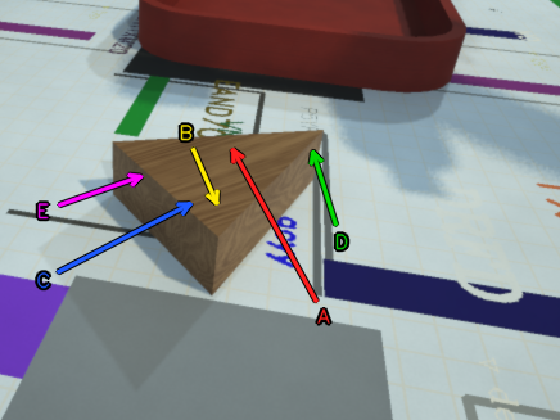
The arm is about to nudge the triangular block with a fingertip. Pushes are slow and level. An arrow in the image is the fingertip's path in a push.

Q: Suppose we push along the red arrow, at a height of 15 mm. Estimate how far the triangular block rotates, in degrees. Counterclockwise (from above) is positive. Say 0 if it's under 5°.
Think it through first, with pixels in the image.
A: The push goes from (316, 300) to (233, 150).
In the image, it goes mostly up.
The center of mass is at (218, 191). Projected to the push's height, it's at (218, 182).
The push's line passes right of the center of mass.
Pushing up, right of the center of mass, turns it counterclockwise.
Answer: 34
